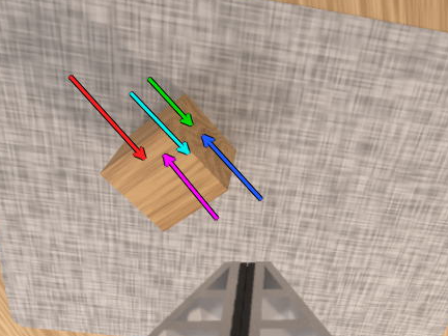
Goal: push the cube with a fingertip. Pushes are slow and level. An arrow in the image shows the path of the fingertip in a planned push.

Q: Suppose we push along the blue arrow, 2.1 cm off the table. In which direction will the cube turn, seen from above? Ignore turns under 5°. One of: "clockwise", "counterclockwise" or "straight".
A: counterclockwise
